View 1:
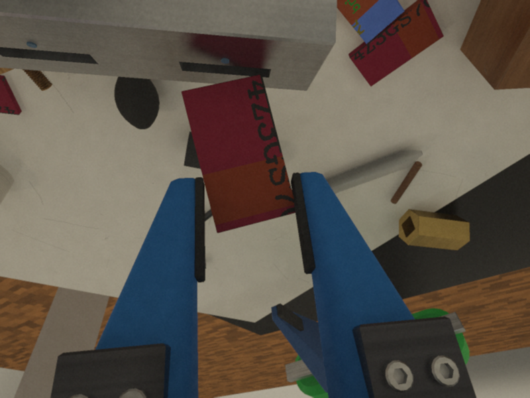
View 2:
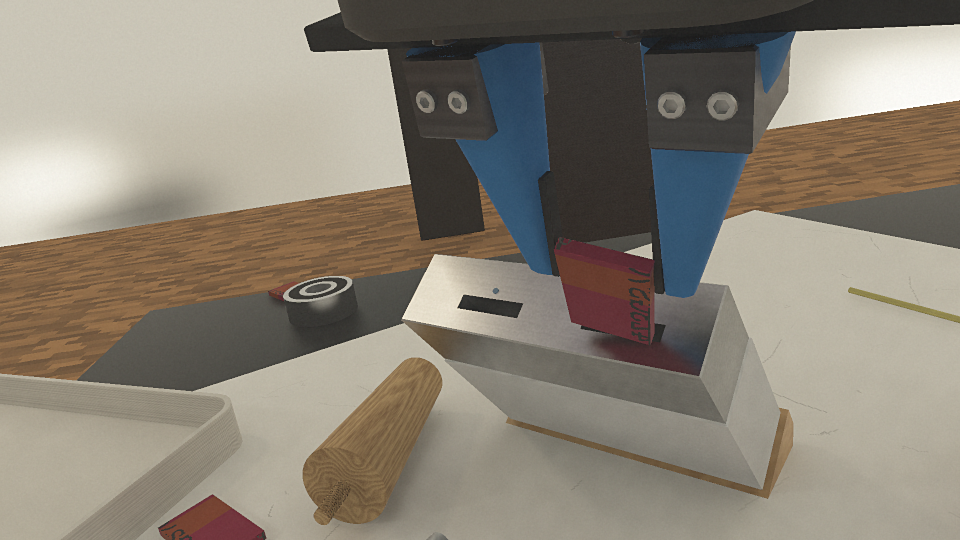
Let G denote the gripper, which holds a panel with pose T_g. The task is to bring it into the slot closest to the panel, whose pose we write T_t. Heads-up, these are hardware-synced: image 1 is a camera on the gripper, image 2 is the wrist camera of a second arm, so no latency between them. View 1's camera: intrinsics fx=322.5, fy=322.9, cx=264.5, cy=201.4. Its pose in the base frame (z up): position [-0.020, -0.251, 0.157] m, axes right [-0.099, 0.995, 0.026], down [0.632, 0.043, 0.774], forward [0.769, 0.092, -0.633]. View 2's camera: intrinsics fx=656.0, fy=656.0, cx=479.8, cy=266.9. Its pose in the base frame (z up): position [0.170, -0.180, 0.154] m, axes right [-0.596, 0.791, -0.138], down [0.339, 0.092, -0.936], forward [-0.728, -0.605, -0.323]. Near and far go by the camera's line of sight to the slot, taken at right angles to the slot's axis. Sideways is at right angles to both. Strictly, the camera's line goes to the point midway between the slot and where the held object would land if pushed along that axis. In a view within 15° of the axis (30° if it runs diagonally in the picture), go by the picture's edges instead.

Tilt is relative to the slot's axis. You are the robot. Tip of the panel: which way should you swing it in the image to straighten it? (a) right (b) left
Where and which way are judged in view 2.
a

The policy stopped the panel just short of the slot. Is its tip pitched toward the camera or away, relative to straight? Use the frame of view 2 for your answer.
Its tip is pitched away from the camera.

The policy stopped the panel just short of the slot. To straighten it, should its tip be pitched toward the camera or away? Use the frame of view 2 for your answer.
Its tip should be pitched toward the camera.

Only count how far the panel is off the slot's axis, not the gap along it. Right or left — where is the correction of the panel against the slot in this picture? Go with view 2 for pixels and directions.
Right

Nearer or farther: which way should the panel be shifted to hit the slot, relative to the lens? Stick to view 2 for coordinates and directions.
Farther
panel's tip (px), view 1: (222, 85)
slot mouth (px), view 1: (225, 69)
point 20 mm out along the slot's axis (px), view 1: (222, 145)
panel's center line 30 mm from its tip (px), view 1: (249, 193)
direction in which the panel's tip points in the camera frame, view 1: [-0.25, -0.97, 0.02]
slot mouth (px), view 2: (621, 327)
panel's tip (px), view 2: (612, 328)
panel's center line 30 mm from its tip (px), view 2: (605, 272)
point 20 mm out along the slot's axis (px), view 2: (595, 288)
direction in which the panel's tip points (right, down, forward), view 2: [0.22, 0.50, 0.84]
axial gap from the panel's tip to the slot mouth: 3.2 mm
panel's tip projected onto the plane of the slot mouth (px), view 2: (615, 333)
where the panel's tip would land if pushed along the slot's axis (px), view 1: (222, 73)

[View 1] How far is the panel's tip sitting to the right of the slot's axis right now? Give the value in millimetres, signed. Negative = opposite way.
-0.8

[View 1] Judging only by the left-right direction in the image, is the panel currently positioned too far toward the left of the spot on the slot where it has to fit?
Yes

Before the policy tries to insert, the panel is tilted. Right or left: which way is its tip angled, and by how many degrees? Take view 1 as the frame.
Left, 17 degrees
